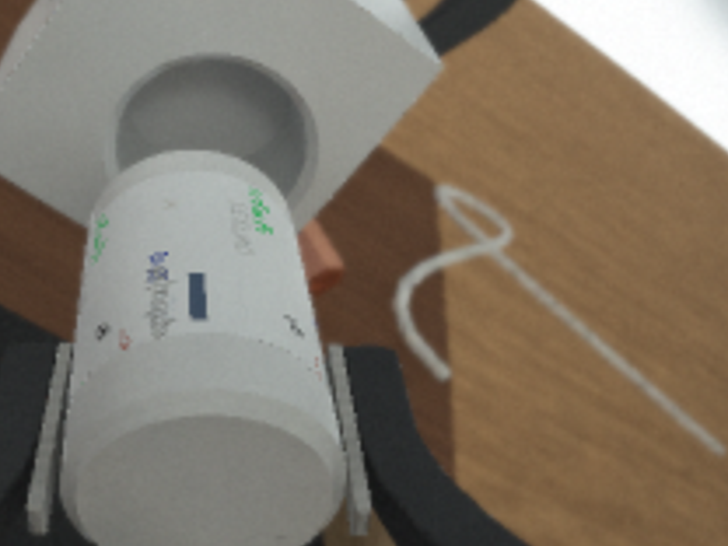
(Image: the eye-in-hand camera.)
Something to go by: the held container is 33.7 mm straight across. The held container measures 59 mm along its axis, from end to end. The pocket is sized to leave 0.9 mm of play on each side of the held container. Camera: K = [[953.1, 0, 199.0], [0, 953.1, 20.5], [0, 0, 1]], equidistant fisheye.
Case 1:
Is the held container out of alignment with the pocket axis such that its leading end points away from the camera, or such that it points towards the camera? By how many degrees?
0 degrees

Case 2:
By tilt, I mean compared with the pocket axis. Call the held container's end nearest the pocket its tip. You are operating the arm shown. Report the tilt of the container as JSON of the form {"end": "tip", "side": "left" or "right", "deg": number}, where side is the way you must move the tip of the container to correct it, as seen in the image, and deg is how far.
{"end": "tip", "side": "right", "deg": 2}

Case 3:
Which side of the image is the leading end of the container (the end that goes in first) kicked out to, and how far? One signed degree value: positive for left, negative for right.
2°

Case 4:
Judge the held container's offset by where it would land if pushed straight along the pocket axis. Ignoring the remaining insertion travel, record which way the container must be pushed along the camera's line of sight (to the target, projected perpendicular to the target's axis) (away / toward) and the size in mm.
Toward, 4.3 mm

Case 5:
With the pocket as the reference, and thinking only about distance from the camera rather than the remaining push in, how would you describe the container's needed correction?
Closer to the camera
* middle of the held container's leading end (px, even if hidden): [190, 233]
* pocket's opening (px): [211, 153]
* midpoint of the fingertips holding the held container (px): [200, 356]
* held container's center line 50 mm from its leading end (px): [201, 449]
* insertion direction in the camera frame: [-0.01, -0.34, 0.94]
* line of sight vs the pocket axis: 28 degrees
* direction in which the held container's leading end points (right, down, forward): [-0.04, -0.34, 0.94]
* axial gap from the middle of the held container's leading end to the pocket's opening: 2.01 cm
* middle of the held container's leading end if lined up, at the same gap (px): [213, 210]
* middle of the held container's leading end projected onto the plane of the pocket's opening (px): [190, 174]
